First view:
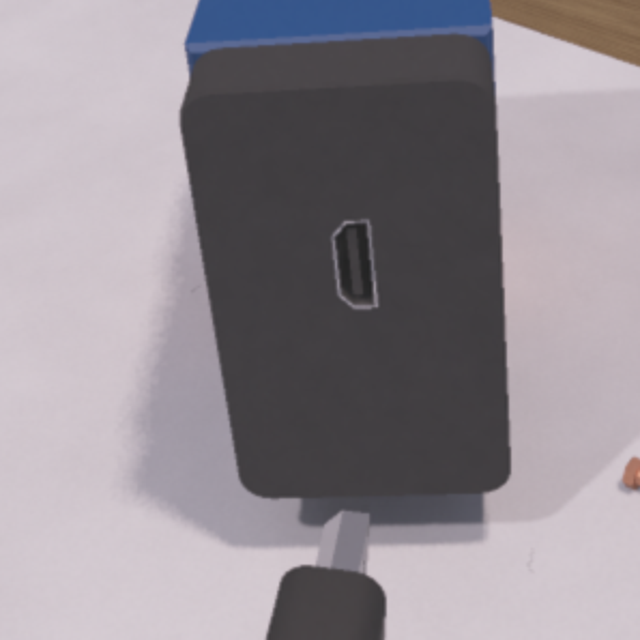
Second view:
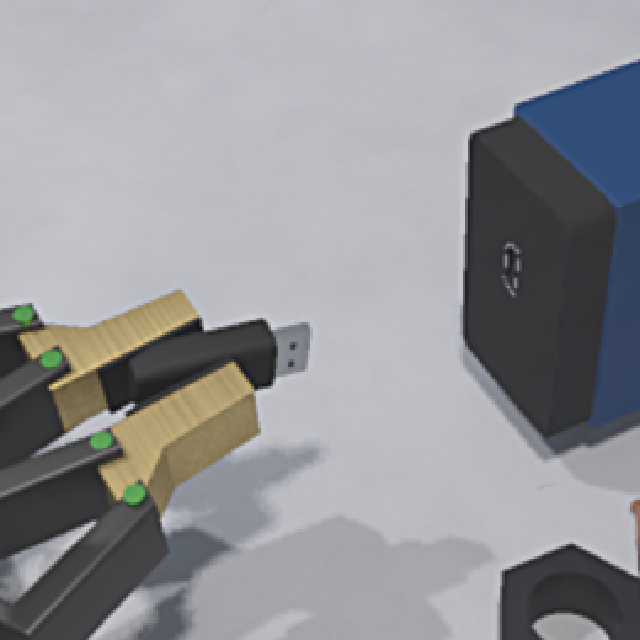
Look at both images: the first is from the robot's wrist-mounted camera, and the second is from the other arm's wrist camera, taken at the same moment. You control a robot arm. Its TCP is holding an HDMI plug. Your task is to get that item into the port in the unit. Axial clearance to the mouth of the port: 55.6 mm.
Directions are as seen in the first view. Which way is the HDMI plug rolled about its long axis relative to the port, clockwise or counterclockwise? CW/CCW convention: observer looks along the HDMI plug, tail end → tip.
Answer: clockwise
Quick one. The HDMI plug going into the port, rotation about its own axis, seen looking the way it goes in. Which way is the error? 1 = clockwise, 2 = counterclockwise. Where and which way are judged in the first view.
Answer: 1
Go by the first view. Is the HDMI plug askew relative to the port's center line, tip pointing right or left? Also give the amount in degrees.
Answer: 6° right
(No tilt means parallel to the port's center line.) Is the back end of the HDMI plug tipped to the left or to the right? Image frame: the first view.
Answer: left
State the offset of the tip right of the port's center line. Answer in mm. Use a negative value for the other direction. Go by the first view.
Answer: 0.9
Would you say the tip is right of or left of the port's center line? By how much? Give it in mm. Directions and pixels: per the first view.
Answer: 0.9 mm right
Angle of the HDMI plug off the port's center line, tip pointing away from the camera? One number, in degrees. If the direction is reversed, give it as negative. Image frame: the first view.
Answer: 5
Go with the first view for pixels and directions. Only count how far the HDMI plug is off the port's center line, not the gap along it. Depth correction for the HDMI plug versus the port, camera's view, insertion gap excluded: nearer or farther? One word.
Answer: farther
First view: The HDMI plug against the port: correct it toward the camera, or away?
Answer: away
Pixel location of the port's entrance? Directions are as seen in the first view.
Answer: x=354, y=265
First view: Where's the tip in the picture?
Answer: x=345, y=564
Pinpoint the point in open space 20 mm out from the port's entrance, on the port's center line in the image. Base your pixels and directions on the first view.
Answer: x=348, y=359
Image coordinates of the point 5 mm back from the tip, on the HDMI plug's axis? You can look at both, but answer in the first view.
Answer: x=338, y=601
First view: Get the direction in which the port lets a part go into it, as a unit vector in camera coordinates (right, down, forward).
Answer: [0.06, -0.46, 0.88]
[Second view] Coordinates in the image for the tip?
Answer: x=306, y=343
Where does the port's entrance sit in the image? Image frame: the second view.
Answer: x=511, y=267
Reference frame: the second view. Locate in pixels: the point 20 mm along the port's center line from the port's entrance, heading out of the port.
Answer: x=438, y=296
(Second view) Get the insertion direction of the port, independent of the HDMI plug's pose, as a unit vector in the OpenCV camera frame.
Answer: [0.90, -0.34, 0.27]
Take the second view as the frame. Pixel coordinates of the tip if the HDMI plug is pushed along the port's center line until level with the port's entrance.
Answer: x=515, y=260
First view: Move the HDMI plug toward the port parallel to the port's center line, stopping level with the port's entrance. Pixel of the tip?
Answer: x=361, y=243
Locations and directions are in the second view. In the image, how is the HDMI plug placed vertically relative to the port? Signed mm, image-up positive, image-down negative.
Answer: +1.3 mm
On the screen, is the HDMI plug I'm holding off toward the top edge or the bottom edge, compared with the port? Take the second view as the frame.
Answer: top
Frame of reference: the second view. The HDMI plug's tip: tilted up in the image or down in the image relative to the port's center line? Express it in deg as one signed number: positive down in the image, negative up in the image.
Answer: 8
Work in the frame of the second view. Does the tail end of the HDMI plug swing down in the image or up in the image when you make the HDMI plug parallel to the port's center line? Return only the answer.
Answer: down
